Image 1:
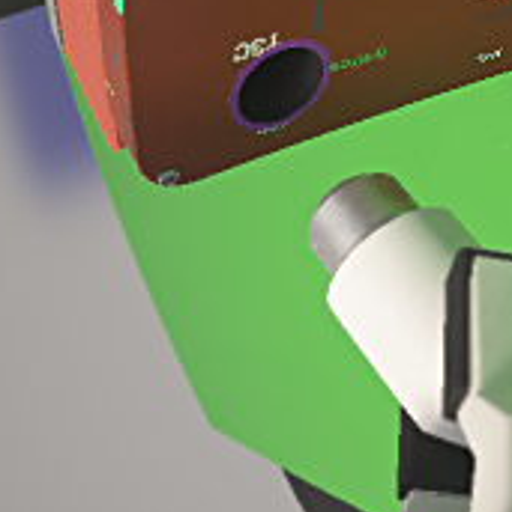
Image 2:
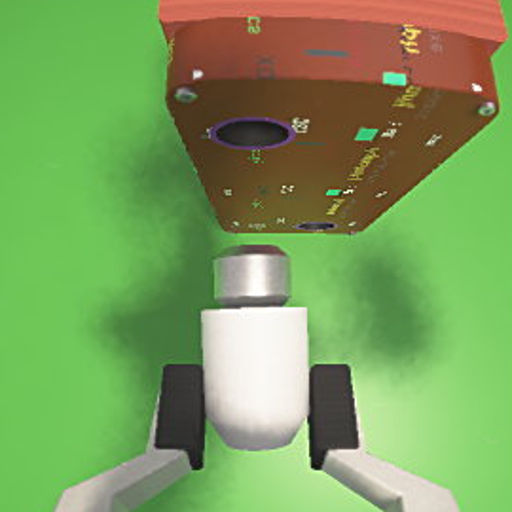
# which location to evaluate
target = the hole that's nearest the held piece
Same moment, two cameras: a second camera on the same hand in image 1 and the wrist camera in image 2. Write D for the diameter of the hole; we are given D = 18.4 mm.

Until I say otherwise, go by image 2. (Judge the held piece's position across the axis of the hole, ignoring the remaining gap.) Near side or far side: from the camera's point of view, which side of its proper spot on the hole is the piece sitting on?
Near side
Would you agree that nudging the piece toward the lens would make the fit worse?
Yes
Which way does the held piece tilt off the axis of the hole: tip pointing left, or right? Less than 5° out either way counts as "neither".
neither
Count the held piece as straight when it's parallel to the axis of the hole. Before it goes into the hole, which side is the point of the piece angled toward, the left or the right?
It's angled toward the left.
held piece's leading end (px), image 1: [346, 203]
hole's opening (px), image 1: [281, 86]
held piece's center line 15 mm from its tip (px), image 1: [397, 267]
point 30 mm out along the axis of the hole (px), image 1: [366, 195]
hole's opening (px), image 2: [252, 134]
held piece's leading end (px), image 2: [251, 248]
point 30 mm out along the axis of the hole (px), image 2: [252, 251]
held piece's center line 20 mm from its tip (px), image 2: [254, 335]
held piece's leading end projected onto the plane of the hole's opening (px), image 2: [252, 128]
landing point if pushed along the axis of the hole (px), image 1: [263, 92]
